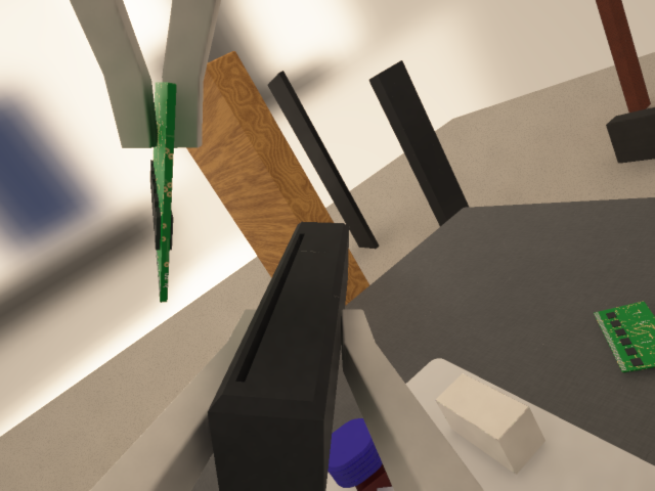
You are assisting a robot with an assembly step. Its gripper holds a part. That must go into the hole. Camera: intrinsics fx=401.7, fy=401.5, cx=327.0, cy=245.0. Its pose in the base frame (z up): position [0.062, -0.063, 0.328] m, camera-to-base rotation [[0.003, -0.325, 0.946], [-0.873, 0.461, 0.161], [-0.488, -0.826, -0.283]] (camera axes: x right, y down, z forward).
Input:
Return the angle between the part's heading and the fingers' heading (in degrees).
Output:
8.8 degrees
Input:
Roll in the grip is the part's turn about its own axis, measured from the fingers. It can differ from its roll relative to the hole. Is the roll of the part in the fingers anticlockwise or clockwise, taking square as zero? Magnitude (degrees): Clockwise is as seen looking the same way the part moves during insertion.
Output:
anticlockwise, 12.2 degrees
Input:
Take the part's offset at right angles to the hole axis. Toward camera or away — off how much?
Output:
16 mm away from the camera.
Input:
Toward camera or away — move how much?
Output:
16 mm toward the camera.
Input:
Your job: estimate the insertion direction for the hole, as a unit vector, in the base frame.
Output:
[0.07, 0.49, -0.87]
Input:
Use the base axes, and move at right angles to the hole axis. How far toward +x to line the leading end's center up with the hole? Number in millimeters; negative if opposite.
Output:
-5
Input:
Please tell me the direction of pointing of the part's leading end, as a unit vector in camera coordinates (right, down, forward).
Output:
[-0.16, 0.94, 0.31]
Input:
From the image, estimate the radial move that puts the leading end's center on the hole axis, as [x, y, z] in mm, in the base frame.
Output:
[-5.1, -34.4, -19.8]
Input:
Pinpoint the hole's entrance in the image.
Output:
[281, 284]
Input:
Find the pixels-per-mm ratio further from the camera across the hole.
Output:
1.5
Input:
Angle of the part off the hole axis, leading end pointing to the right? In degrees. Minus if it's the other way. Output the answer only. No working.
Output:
-10.0
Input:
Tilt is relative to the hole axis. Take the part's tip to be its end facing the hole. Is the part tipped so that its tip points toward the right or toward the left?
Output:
Its tip points toward the left.
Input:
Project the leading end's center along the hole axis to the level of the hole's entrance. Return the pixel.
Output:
[164, 276]
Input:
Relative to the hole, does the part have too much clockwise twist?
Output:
No.
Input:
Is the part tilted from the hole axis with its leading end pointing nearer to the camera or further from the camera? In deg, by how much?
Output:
nearer, 2.0 degrees
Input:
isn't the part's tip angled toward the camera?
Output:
yes
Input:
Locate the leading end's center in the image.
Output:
[157, 237]
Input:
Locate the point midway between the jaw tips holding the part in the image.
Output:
[164, 146]
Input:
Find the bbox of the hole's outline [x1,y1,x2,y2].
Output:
[237, 235, 304, 376]
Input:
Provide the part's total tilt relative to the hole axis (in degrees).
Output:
10.2 degrees
